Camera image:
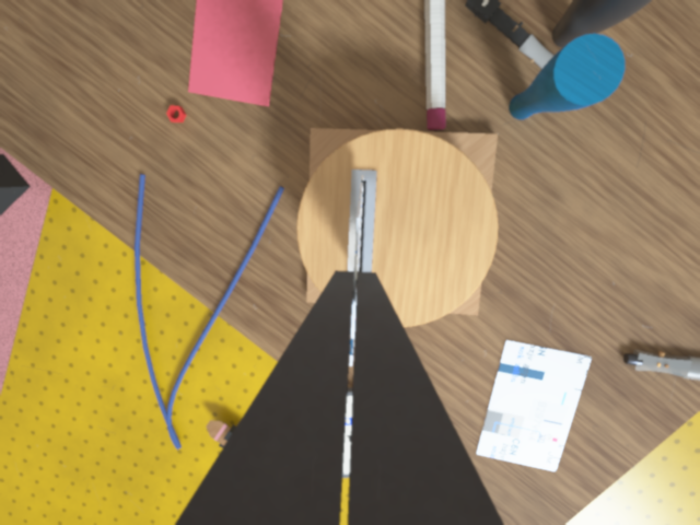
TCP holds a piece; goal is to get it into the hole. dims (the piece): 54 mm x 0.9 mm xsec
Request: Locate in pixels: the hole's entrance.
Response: (361, 233)
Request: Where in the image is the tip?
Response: (360, 227)
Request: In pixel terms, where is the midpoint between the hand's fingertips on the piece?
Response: (355, 278)
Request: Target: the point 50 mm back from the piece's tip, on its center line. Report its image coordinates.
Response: (357, 259)
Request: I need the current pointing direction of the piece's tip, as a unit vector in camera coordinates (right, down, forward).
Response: [0.05, -0.35, 0.94]
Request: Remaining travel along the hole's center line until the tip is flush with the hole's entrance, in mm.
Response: Can't tell exactly when looking along the axis: roughly 0 to 16 mm. A side view would settle it.
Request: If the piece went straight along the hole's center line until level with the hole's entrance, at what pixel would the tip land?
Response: (360, 226)
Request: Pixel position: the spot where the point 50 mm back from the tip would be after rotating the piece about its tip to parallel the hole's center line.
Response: (348, 242)
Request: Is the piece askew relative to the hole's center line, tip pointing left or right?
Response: Left
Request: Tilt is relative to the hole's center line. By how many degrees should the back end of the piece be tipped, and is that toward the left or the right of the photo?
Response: 4°, toward the left.
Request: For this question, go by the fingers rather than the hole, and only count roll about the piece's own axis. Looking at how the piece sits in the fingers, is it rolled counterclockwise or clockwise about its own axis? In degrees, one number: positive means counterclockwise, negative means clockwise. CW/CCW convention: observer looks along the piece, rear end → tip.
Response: 0
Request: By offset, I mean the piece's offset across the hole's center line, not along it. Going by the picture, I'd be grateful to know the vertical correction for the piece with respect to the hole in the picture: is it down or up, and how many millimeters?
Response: Down, 4 mm
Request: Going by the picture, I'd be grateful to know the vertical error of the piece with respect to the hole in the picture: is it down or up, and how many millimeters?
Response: Up, 4 mm
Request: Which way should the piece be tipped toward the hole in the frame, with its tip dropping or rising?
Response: dropping
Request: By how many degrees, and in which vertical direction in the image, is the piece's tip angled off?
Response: 8° up
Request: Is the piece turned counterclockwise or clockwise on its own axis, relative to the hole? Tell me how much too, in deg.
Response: Clockwise, 1°
